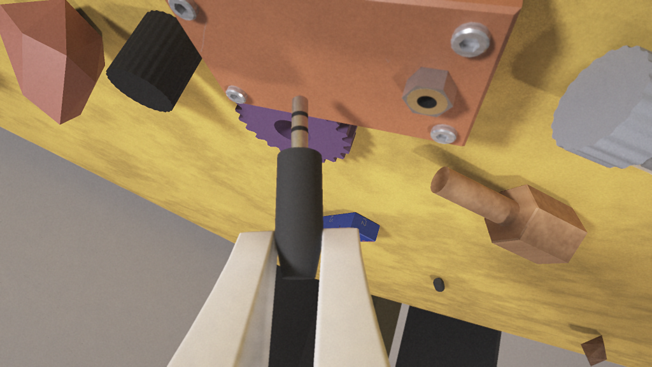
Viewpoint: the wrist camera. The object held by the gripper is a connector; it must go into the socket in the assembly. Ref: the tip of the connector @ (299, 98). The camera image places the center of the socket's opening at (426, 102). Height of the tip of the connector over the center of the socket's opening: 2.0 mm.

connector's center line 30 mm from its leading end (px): (299, 235)
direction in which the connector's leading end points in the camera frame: [-0.02, -0.93, 0.36]
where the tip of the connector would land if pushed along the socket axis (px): (303, 91)
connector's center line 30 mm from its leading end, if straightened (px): (244, 227)
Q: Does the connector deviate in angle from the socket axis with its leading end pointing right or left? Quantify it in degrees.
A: left, 20°
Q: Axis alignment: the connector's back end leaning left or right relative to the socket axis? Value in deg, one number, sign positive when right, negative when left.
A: +20
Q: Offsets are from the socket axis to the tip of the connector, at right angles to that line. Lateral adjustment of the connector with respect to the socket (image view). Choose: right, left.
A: Right
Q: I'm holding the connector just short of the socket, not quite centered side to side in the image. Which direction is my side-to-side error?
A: Leftward.
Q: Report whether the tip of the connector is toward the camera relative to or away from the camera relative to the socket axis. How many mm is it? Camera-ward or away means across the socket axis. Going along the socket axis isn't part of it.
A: away, 10.4 mm
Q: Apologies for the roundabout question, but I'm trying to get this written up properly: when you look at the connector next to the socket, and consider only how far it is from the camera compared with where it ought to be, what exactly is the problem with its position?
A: It's too far from the camera
